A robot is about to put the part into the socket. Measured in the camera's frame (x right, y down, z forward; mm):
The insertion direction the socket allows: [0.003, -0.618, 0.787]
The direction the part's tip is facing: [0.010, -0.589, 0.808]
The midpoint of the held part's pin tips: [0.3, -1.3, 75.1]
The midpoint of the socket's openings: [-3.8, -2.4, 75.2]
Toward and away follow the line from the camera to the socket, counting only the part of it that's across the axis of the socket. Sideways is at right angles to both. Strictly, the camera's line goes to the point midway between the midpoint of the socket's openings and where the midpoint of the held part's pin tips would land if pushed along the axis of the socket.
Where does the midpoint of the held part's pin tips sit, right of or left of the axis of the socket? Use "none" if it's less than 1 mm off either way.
Right
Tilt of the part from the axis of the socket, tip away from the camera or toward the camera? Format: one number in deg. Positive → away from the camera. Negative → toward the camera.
2.0
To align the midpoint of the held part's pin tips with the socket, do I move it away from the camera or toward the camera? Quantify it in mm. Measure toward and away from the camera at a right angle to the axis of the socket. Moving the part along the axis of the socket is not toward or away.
Toward, 0.7 mm
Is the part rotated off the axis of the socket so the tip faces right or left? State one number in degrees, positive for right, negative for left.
0.5
